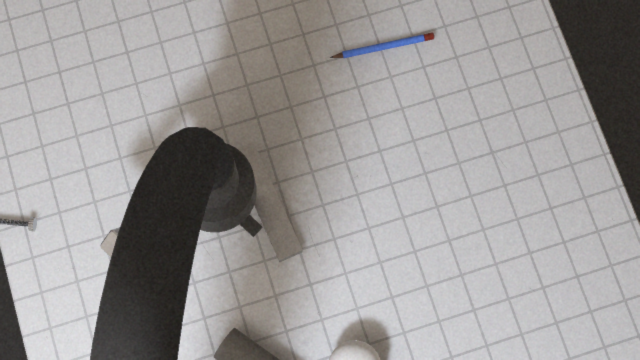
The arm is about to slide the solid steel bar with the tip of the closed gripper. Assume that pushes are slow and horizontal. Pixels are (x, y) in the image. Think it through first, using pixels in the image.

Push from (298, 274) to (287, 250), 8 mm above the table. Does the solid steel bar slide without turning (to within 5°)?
Center of mass: (266, 201)
The line of the push goes through the center of mass.
That leaves almost no lever to turn it.
Answer: Yes
